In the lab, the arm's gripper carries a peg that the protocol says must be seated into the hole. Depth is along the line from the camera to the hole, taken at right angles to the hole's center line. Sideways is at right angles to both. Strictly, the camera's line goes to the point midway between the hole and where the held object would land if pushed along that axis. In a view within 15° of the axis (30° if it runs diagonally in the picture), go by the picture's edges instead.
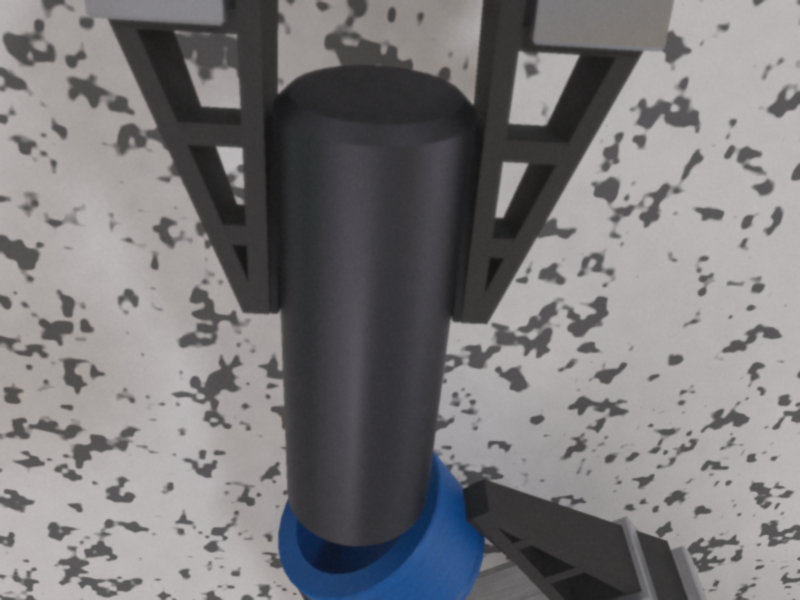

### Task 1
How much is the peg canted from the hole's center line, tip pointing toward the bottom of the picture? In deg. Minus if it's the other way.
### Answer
28

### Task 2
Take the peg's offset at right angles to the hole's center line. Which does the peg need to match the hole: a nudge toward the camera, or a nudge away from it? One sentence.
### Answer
It needs a nudge away from the camera.

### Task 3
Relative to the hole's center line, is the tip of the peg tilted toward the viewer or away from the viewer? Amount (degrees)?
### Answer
16 deg away

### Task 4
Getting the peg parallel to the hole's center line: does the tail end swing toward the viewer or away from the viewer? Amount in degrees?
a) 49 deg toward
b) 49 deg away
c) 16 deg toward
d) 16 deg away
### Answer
d
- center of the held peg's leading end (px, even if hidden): (357, 492)
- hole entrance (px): (355, 505)
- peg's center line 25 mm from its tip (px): (361, 400)
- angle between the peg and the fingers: 11 deg
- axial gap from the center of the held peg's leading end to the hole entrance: 9.1 mm
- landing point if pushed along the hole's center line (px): (379, 514)
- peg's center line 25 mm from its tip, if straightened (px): (287, 422)
